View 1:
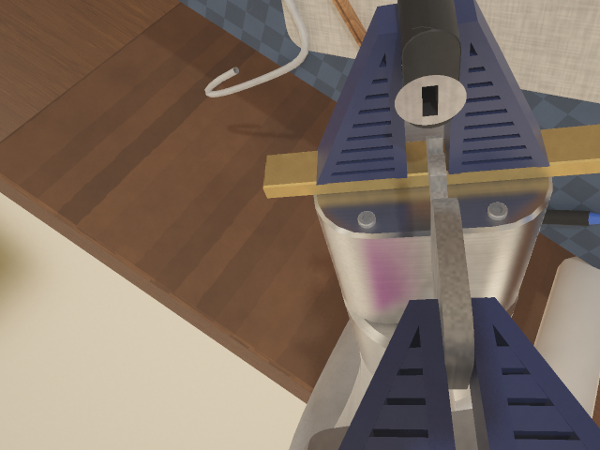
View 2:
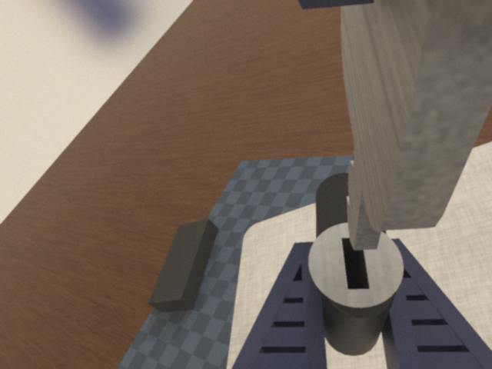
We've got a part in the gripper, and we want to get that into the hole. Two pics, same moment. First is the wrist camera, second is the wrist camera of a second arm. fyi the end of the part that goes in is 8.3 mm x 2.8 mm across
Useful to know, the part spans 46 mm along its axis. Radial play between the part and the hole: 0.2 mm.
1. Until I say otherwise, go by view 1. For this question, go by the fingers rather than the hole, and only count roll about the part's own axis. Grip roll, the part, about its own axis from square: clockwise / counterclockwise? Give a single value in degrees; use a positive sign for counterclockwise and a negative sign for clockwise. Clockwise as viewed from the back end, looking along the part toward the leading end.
1
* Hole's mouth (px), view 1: (430,101)
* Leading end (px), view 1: (433,139)
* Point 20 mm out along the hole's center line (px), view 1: (438,181)
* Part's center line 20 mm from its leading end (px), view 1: (442,228)
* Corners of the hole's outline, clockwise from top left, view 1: (421,86), (438,84), (437,114), (422,116)
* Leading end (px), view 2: (359,232)
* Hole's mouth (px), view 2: (354,262)
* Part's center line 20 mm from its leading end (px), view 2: (373,132)
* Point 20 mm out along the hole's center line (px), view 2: (366,188)
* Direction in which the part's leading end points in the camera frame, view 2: [0.15, 0.58, 0.80]
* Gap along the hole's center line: 9.9 mm
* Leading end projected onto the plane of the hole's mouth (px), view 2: (354,263)
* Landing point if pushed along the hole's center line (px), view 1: (429,101)
